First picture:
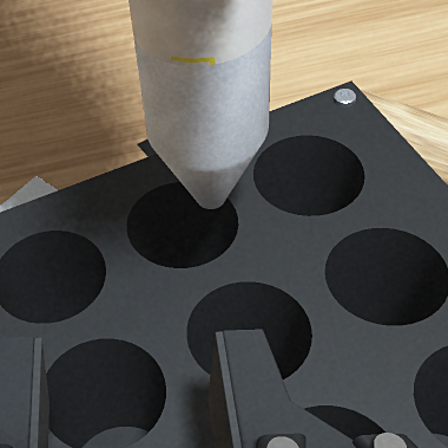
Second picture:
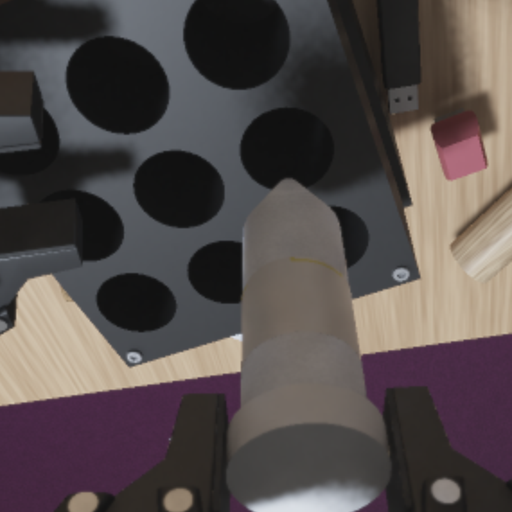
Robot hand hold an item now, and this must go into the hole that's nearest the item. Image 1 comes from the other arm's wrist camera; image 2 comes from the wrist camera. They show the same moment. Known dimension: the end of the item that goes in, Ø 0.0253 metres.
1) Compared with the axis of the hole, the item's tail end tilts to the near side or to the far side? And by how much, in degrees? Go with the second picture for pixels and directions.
1° to the near side

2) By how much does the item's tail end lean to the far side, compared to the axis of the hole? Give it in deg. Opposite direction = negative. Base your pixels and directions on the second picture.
-1

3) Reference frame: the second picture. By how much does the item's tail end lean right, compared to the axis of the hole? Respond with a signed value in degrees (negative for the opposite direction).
1

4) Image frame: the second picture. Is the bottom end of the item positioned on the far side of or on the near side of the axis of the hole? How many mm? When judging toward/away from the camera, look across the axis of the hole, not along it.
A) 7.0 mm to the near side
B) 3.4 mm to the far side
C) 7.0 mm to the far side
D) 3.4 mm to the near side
C

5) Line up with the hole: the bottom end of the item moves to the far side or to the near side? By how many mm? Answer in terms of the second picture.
7.0 mm to the near side

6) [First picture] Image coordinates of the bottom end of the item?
[211, 198]

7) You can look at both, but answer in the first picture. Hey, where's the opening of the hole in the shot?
[182, 223]

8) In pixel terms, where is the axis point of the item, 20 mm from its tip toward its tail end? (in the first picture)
[207, 135]

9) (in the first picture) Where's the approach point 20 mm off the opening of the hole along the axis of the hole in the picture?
[178, 164]

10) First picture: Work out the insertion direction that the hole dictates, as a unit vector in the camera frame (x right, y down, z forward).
[0.10, 0.58, 0.81]

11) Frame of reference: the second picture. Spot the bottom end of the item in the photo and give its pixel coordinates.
[288, 188]

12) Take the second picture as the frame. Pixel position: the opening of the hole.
[287, 151]

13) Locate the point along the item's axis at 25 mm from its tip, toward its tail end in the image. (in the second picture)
[292, 240]

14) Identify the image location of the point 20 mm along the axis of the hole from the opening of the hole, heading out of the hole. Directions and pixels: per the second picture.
[289, 191]

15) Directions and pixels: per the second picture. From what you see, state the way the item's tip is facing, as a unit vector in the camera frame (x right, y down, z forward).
[-0.05, -0.70, 0.72]

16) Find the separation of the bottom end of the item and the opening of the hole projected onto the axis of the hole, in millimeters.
7.7

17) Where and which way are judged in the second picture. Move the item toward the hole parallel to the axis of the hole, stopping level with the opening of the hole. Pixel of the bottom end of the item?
[287, 173]

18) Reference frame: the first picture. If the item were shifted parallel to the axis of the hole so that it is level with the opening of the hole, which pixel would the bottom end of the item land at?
[211, 220]
